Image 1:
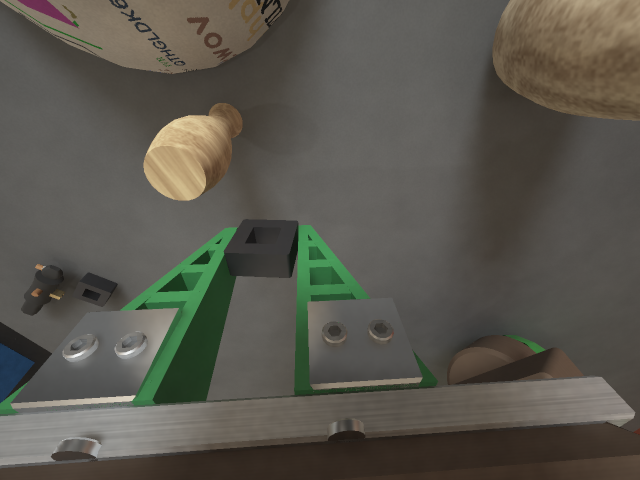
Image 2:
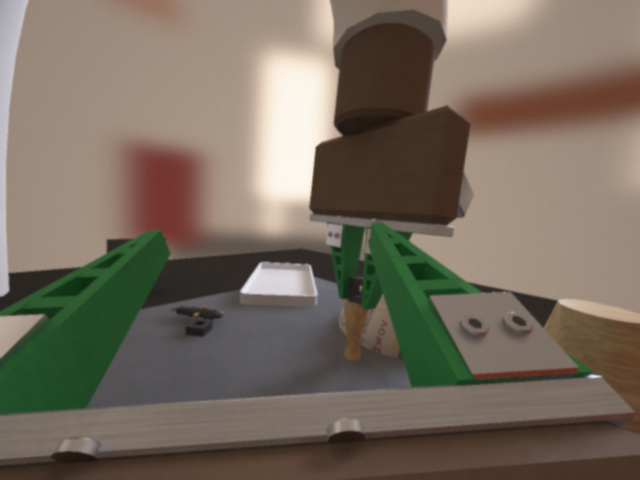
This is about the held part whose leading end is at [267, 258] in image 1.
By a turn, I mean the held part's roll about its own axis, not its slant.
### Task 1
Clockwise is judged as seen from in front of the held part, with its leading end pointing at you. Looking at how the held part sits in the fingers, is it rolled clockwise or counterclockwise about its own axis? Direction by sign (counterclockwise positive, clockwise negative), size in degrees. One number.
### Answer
8
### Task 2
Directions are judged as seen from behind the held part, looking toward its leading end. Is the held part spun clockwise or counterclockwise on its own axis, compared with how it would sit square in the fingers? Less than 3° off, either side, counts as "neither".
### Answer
clockwise
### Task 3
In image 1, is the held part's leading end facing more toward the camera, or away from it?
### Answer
away
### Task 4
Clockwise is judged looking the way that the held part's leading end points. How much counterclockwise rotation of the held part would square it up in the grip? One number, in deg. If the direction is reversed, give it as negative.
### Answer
8
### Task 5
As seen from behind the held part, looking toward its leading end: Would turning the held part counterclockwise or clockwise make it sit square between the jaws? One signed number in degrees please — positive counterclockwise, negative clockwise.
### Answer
8
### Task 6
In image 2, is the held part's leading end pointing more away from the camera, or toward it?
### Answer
toward
